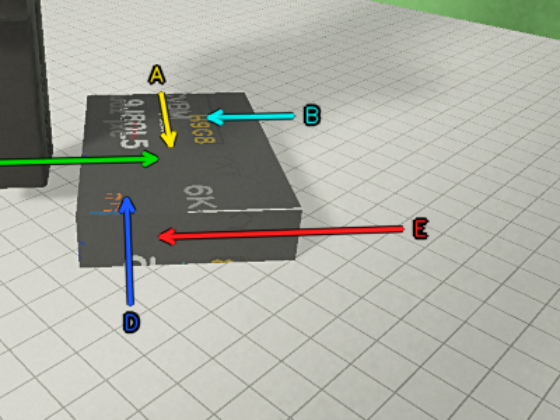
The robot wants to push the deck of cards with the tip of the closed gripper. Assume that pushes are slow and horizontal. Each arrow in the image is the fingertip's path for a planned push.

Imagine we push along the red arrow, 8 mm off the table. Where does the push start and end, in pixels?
From [401, 228] to [161, 236]

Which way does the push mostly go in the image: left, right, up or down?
left

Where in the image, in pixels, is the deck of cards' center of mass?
[175, 165]

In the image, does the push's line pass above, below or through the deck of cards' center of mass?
Below it

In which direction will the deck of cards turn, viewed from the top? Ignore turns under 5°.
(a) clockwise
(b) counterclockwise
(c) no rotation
a
